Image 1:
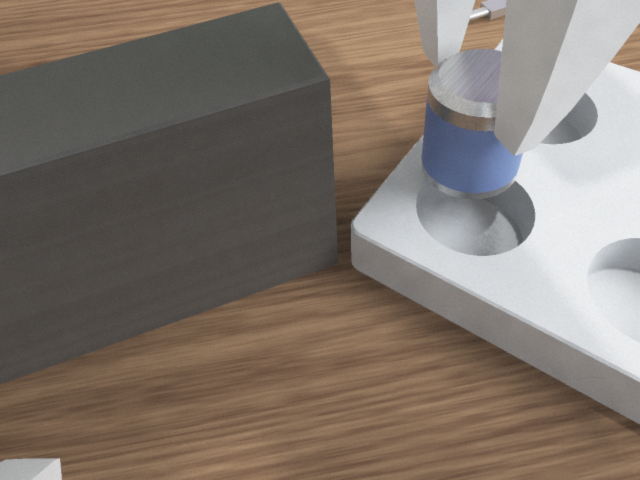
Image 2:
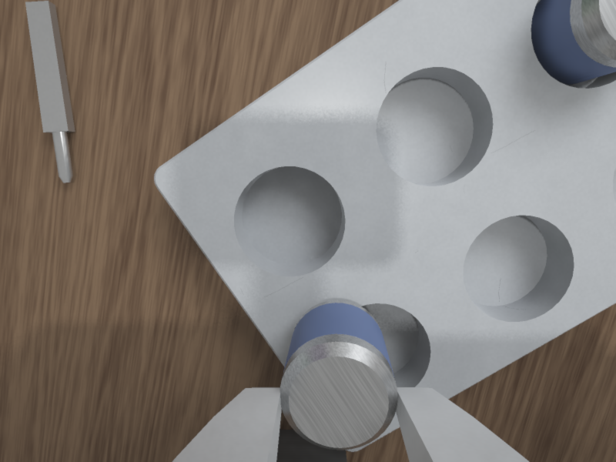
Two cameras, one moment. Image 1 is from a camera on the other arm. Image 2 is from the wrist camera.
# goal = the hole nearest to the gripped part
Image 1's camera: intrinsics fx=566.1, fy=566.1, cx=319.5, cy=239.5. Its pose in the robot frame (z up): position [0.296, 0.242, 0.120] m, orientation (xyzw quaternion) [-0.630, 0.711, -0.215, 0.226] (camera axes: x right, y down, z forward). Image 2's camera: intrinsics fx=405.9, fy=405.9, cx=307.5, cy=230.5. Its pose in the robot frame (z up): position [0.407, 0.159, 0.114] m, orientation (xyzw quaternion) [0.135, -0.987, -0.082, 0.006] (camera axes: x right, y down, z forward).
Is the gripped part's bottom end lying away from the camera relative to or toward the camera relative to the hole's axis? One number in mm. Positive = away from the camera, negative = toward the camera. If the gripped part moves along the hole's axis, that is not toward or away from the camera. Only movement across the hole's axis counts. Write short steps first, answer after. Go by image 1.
Image 1: leading end at (467,170), hole at (474,207)
Image 2: leading end at (337,340), hole at (377,354)
Let g be the gap along the axis, d the offset away from image 1's camera, and s the offset to the right in image 1
s ≈ -3.7 mm
In image 1 it looks 8.4 mm out along the axis: 0.65 g + 0.76 d + 0.02 s = 8.4
In image 2 it looks -6.2 mm out along the axis: 0.46 g - 0.77 d - 0.45 s = -6.2
Solving: g = 0.6 mm, d = 10.6 mm
Final answer: 10.6

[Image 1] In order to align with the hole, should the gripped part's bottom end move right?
Yes

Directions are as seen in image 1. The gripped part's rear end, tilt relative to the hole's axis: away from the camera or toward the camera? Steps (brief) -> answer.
If it were straight, the gripped part would be seen about 44° from end-on
It's seen about 47° from end-on
Its rear end leans 47 - 44 = 3° away from the camera, so its leading end points toward the camera
Final answer: Away
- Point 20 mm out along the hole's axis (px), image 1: (491,146)
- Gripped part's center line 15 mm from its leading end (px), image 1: (476,122)
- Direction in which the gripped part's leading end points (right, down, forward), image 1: [0.07, 0.63, 0.77]
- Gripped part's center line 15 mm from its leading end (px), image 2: (337,369)
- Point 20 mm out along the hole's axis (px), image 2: (392,397)
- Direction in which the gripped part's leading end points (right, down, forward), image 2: [0.07, -0.17, 0.98]
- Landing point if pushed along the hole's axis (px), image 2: (337,339)
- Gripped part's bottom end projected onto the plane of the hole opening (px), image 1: (467,172)

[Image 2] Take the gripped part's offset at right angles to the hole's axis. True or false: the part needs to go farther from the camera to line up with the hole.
True

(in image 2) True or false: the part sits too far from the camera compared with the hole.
False

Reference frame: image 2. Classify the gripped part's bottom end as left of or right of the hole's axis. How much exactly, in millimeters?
9.2 mm left

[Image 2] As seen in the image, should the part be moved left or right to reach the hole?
Right
